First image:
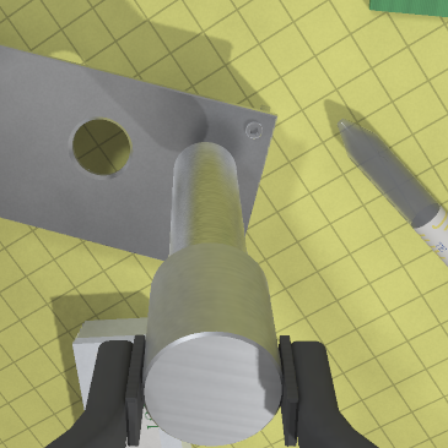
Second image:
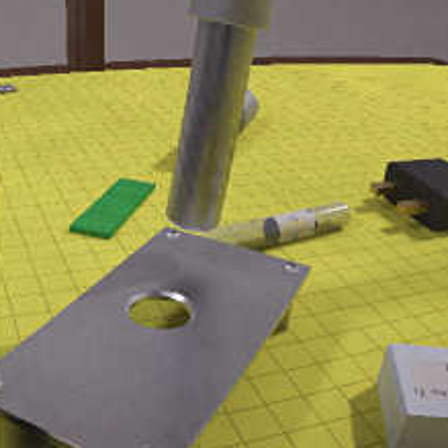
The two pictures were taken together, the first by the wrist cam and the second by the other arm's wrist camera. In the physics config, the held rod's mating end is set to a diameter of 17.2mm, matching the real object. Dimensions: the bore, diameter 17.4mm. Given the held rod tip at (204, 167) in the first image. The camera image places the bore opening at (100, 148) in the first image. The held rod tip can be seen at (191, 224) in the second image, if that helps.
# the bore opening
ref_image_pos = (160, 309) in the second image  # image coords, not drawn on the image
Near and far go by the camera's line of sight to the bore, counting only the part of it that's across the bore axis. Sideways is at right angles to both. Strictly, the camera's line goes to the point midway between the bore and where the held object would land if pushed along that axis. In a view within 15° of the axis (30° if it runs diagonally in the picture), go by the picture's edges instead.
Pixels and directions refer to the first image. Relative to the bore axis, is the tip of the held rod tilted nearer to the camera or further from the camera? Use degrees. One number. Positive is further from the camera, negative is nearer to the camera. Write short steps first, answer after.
Tip at (204, 167)
50 mm back along its center line: (208, 262)
If it were straight, that would be at (178, 240)
The difference has a component of 5.3 px further from the camera
At about 4.24 px/mm, that's 5.3 / 4.24 = 1.2 mm
Its tail end leans asin(1.2 / 50) = 1° that way, so its tip points nearer to the camera
Final answer: -1
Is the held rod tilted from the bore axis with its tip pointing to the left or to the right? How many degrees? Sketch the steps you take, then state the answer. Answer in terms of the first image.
Tip at (204, 167)
50 mm back along its center line: (208, 262)
If it were straight, that would be at (178, 240)
The difference has a component of 37.0 px to the right
At about 4.61 px/mm, that's 37.0 / 4.61 = 8.0 mm
Its tail end leans asin(8.0 / 50) = 9° that way, so its tip points to the left
Final answer: Left, 9°
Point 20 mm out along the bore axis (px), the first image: (82, 170)
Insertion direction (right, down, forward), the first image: [0.10, -0.28, 0.96]
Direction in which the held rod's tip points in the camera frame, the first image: [-0.03, -0.38, 0.93]
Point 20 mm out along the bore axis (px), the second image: (165, 244)
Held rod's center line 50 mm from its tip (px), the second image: (221, 63)
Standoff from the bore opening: 11.5 mm
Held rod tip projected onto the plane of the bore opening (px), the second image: (188, 256)
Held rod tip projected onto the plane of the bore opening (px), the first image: (209, 155)
